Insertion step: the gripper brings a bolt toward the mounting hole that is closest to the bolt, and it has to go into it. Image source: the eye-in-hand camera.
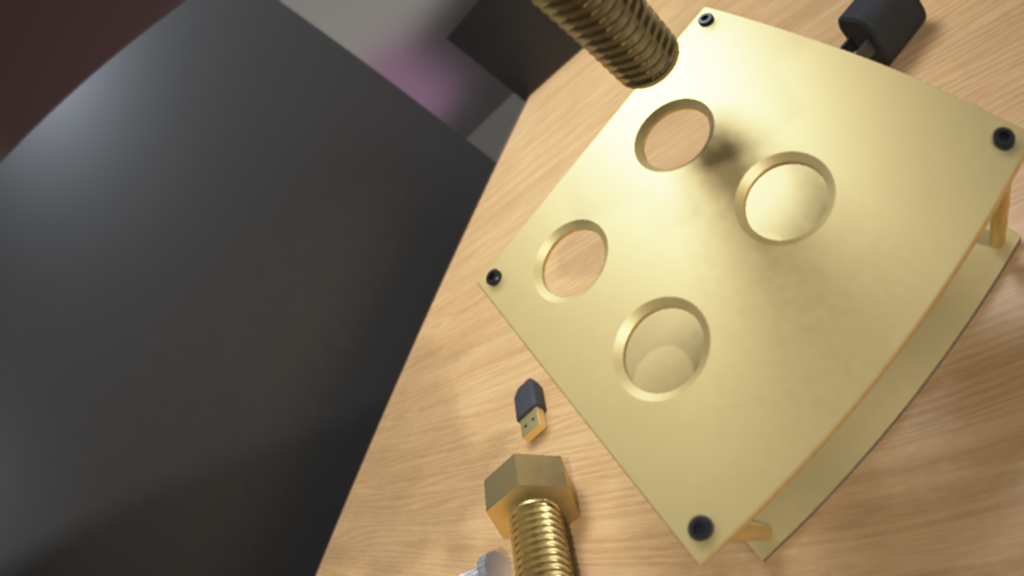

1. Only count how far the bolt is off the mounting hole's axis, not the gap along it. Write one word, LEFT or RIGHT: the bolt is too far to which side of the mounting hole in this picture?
RIGHT

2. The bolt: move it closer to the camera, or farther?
Closer

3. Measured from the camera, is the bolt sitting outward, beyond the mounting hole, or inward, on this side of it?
Outward

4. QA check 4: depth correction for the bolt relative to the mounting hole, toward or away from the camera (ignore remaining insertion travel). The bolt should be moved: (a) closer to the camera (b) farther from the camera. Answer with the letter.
a

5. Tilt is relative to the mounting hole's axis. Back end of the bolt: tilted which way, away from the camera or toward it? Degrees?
Toward the camera, 9.7°

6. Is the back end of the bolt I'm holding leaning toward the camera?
Yes.

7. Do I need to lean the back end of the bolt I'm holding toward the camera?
No.
